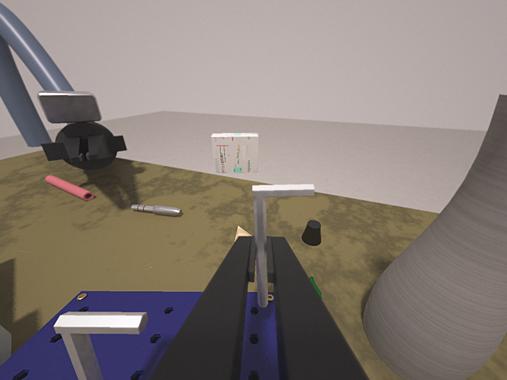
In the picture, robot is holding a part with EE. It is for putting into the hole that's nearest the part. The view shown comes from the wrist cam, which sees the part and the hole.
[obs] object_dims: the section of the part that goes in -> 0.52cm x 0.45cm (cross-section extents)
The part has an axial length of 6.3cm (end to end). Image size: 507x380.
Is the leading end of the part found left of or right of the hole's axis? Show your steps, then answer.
Tip at (263, 303), hole at (254, 338)
Gap along the axis ≈ 24.5 mm
Pushed straight in, it lands at (262, 339)
Its miss has a component of 8.1 px right
Scale that way ≈ 1.86 px/mm
Offset = 8.1 / 1.86 = 4.4 mm
=> right

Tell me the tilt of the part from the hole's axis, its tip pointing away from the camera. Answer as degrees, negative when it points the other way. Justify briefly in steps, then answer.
If it were straight, the part would be seen about 42° from end-on
It's seen about 39° from end-on
Its tail end leans 42 - 39 = 3° toward the camera, so its tip points away from the camera
=> +3

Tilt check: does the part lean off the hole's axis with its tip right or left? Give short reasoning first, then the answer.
Tip at (263, 303)
50 mm back along its center line: (260, 214)
If it were straight, that would be at (264, 212)
The difference has a component of 4.7 px left
At about 2.37 px/mm, that's 4.7 / 2.37 = 2.0 mm
Its tail end leans asin(2.0 / 50) = 2° that way, so its tip points right
=> right

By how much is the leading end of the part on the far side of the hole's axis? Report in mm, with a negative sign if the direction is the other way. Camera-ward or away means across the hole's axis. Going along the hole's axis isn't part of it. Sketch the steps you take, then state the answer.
Tip at (263, 303), hole at (254, 338)
Gap along the axis ≈ 24.5 mm
Pushed straight in, it lands at (262, 339)
Its miss has a component of 0.8 px toward the camera
Scale that way ≈ 1.98 px/mm
Offset = 0.8 / 1.98 = 0.4 mm
=> -0.4

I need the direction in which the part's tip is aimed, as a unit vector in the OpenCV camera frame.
[0.04, 0.95, 0.32]

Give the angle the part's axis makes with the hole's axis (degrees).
3
